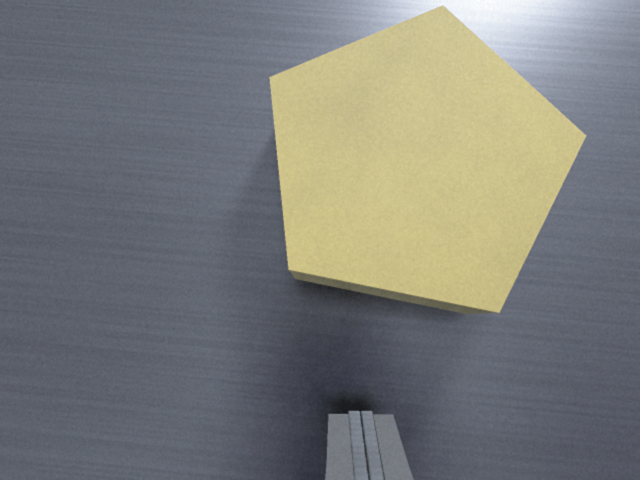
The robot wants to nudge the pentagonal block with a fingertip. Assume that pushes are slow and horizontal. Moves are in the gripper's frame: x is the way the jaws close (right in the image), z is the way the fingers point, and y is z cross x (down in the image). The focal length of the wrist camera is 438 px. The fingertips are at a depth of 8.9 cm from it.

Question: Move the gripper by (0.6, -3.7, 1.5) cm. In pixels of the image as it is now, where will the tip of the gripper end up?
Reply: (384, 245)

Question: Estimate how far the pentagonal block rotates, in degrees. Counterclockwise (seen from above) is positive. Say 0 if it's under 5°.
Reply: 0
